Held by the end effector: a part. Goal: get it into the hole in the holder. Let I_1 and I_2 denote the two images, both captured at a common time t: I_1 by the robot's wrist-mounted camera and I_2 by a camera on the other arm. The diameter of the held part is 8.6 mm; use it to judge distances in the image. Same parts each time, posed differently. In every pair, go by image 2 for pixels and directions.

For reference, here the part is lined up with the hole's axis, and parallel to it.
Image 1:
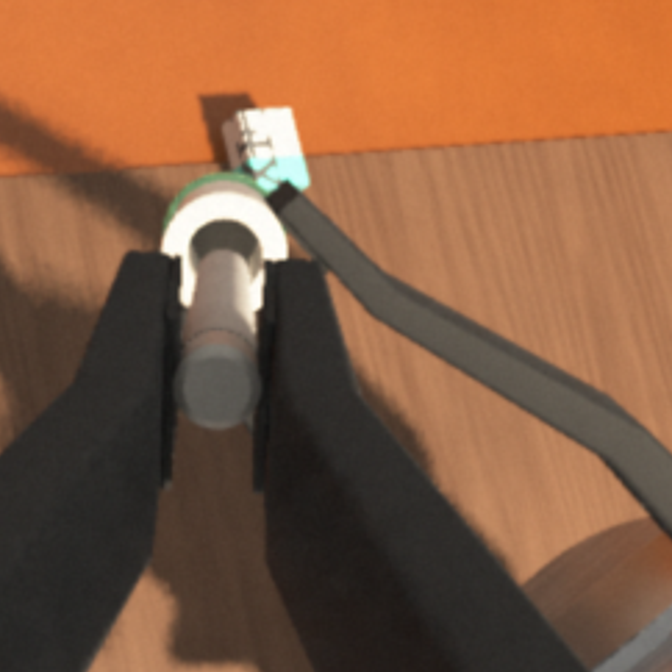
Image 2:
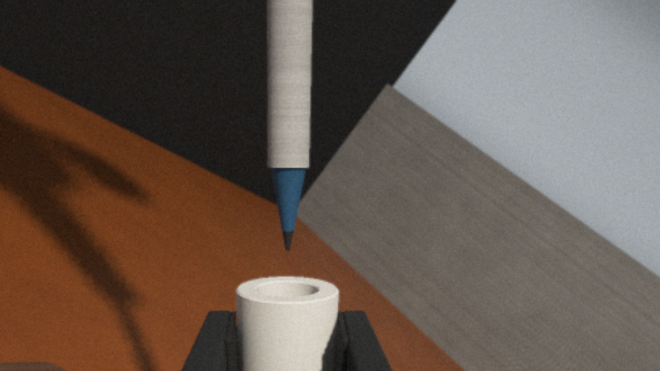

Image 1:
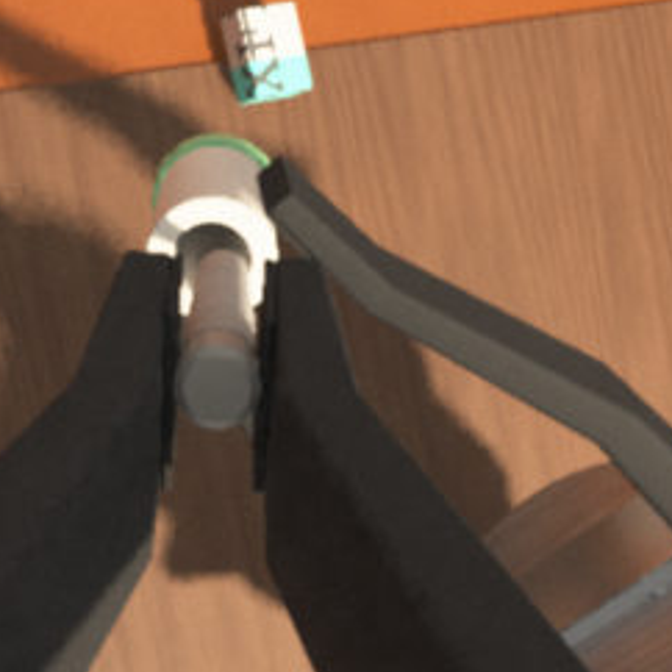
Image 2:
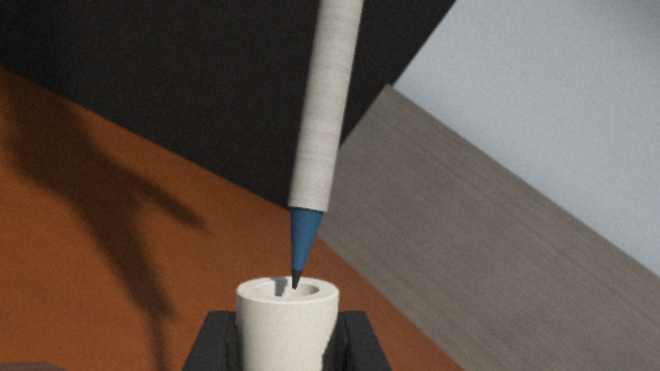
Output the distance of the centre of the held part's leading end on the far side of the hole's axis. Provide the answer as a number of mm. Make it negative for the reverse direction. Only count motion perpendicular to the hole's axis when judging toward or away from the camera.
-2
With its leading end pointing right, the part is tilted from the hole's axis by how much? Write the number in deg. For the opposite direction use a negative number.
-9
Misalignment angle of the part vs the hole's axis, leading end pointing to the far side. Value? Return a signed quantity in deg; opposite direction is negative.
-9
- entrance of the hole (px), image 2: [287, 288]
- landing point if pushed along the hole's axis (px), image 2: [294, 290]

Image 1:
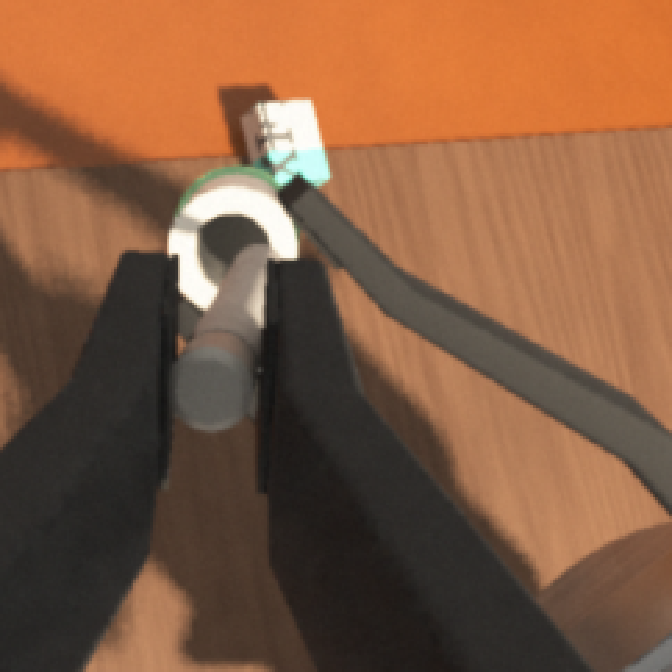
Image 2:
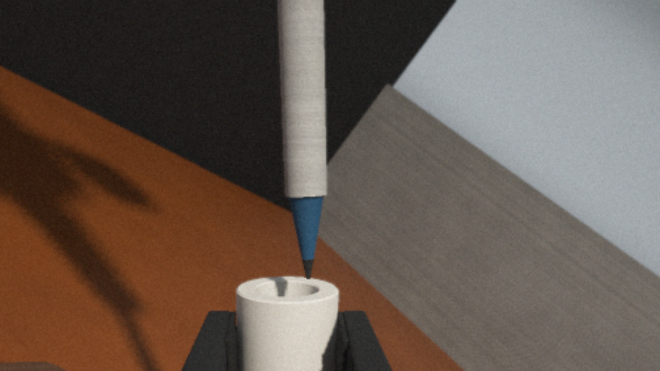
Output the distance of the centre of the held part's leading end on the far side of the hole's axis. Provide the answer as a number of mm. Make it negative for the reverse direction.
-4
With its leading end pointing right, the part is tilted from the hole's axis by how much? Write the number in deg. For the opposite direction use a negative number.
+3
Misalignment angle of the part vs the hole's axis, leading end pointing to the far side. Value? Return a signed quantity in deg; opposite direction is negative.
-2
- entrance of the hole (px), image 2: [287, 288]
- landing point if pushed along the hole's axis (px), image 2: [308, 293]

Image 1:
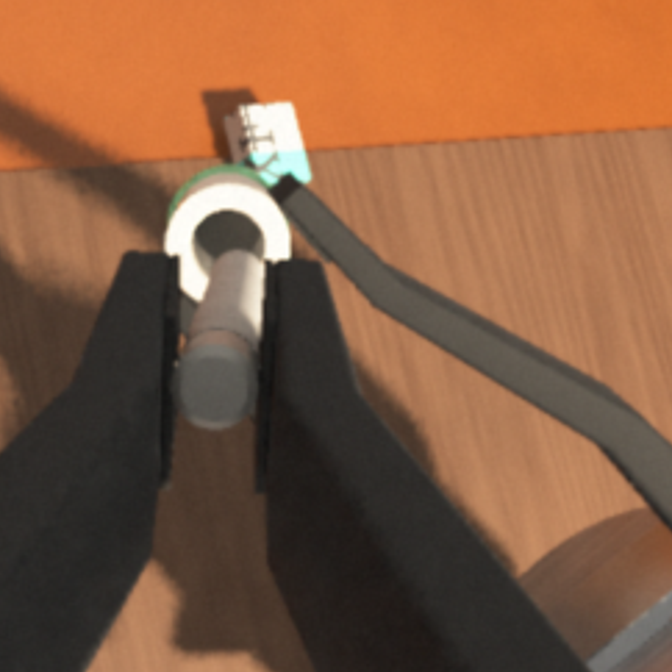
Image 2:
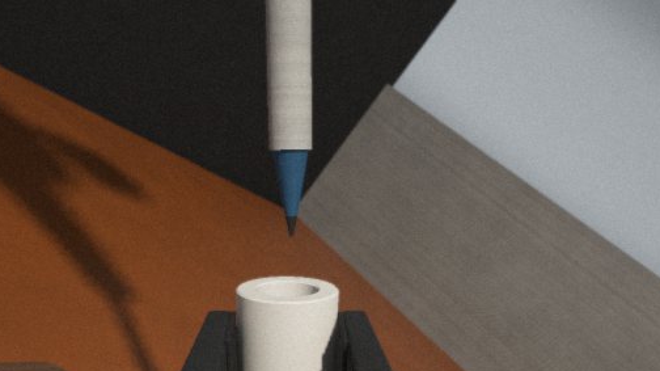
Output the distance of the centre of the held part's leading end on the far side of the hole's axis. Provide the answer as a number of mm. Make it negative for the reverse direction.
-3
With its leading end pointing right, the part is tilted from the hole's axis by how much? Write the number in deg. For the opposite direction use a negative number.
+1
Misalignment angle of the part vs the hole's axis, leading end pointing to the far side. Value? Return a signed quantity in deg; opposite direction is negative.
-1
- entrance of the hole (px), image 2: [287, 288]
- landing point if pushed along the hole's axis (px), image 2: [291, 291]

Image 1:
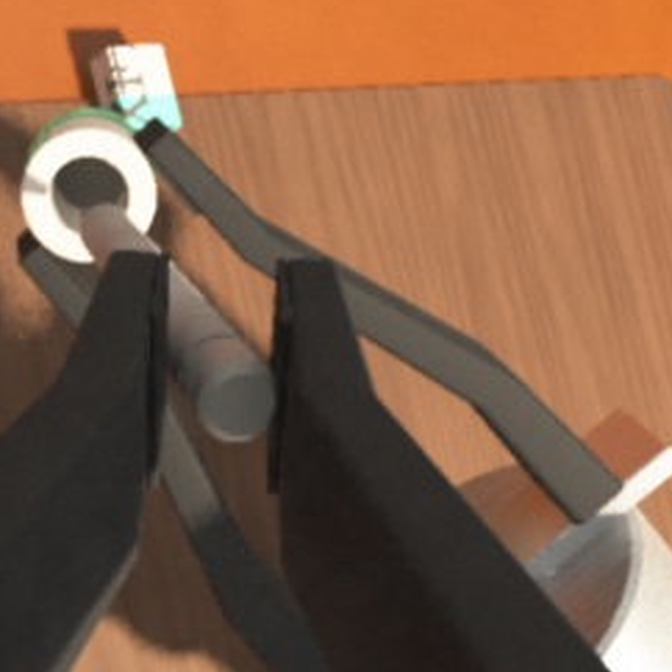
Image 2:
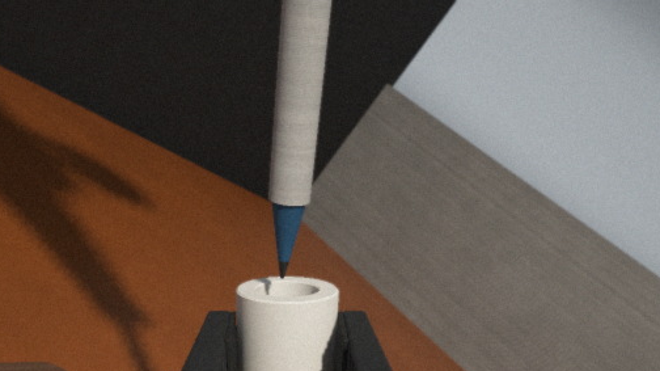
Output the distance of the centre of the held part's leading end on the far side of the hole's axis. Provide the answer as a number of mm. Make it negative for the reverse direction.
-1
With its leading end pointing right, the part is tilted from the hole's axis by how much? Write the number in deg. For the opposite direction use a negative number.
-5
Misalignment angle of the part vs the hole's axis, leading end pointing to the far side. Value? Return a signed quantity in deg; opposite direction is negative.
+10
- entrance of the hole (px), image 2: [287, 288]
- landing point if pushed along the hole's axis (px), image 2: [282, 289]
